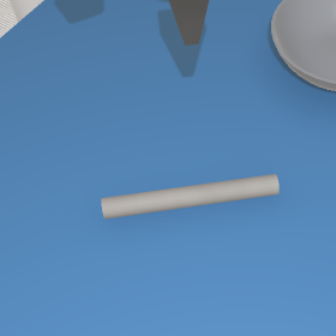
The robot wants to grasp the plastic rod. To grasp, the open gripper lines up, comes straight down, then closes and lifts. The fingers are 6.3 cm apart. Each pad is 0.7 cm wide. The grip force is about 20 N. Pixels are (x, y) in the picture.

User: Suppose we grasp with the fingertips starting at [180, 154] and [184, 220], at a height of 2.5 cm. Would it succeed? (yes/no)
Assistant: no
